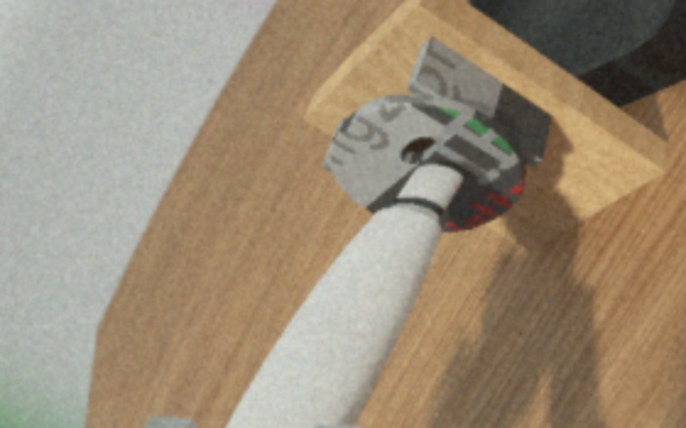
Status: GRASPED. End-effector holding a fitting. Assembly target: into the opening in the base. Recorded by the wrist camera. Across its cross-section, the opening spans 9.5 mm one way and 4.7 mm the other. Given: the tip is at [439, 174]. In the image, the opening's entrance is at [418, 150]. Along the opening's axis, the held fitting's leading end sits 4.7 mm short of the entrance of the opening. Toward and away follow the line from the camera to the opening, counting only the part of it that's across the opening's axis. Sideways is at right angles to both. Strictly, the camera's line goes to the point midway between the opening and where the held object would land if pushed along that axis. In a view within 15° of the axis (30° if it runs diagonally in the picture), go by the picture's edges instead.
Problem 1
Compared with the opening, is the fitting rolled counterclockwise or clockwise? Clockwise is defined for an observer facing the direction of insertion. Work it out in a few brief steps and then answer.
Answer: Across its tip, its midline runs from [417, 171] to [461, 177]
Matched to the opening, that would run from [426, 185] to [453, 163]
So it's rolled about 42° clockwise
Answer: Clockwise
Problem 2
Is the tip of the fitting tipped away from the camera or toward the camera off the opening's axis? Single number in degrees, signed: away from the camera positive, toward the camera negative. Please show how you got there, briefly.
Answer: If it were straight, the fitting would be seen about 54° from end-on
It's seen about 47° from end-on
Its rear end leans 54 - 47 = 7° toward the camera, so its tip points away from the camera
Answer: 7
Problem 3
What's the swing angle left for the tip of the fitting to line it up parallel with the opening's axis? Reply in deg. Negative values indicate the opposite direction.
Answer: 13
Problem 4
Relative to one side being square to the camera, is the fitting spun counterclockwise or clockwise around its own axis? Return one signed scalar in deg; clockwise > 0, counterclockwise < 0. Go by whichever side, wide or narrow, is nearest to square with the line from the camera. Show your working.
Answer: Across its tip, its midline runs from [417, 171] to [461, 177]
Square to the camera, that would run from [419, 161] to [459, 187]
So it's rolled about 34° counterclockwise
Answer: -34
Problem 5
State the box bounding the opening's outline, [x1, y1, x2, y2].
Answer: [400, 136, 436, 163]
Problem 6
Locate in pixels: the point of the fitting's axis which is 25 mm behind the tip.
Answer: [376, 276]
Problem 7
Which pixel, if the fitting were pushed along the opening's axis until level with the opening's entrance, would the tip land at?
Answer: [445, 153]
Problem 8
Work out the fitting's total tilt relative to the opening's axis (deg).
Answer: 15°
